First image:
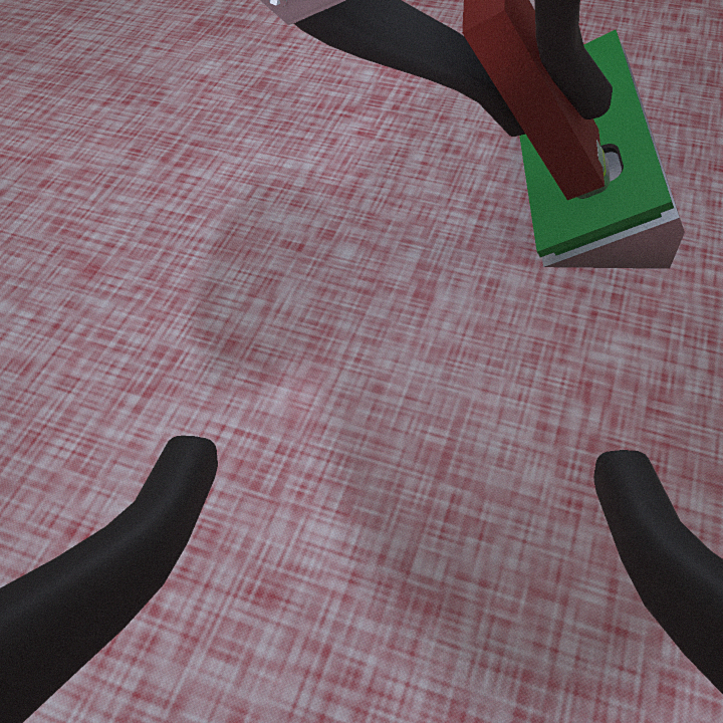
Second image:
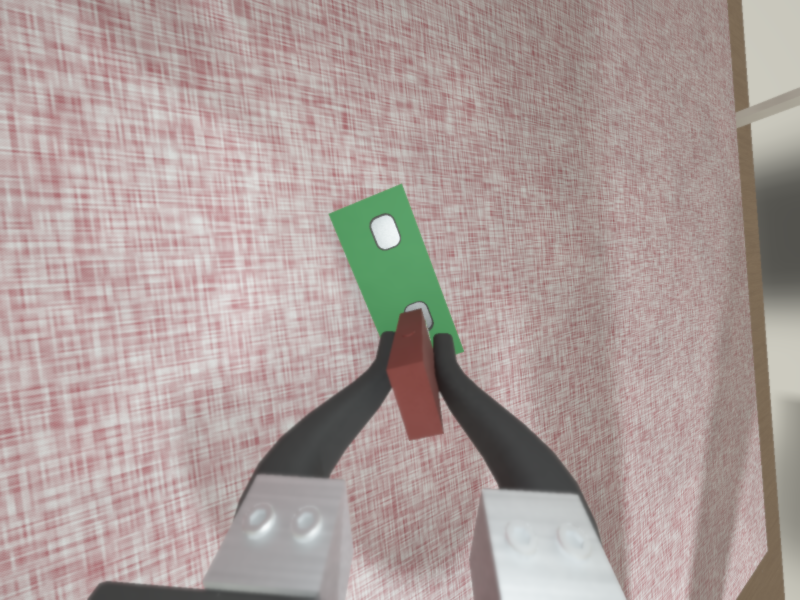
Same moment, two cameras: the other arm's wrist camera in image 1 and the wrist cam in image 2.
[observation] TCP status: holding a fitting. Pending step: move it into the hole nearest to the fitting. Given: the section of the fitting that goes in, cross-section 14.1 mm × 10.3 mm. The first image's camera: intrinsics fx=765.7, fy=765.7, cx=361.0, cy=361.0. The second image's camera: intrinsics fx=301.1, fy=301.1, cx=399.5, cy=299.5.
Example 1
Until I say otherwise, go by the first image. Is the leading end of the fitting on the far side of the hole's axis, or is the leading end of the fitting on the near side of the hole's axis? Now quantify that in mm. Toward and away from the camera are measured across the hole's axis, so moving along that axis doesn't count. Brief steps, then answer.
The first image: tip at [591, 178], hole at [599, 165]
The second image: tip at [417, 329], hole at [418, 318]
Let g be the gap along the axis, d the offset away from the first image's camera, and s the offset to the right in the first image
s ≈ -3.2 mm
In the first image it looks -2.3 mm out along the axis: 0.77 g + 0.63 d + 0.01 s = -2.3
In the second image it looks 5.2 mm out along the axis: 0.24 g - 0.94 d - 0.25 s = 5.2
Solving: g = 0.7 mm, d = -4.5 mm
So: near side, 4.5 mm
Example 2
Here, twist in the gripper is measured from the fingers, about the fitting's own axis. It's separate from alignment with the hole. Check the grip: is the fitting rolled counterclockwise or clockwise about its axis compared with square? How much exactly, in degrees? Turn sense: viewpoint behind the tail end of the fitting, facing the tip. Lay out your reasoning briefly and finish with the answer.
Across its tip, its midline runs from [574, 185] to [609, 171]
Square in the fingers, that would run from [575, 181] to [608, 175]
So it's rolled about 17° counterclockwise
So: counterclockwise, 17 degrees
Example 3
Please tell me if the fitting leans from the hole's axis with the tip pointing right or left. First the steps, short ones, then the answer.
Tip at [591, 178]
50 mm back along its center line: [509, 37]
If it were straight, that would be at [523, 27]
The difference has a component of 16.1 px left
At about 4.58 px/mm, that's 16.1 / 4.58 = 3.5 mm
Its tail end leans asin(3.5 / 50) = 4° that way, so its tip points right
So: right
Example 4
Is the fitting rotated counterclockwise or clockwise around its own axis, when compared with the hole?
clockwise
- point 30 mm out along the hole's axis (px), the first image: [562, 80]
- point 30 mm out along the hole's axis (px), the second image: [423, 336]
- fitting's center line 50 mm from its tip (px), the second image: [416, 379]
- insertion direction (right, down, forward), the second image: [0.01, -0.18, 0.98]
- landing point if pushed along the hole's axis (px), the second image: [417, 329]
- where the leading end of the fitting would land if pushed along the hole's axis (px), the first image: [592, 180]
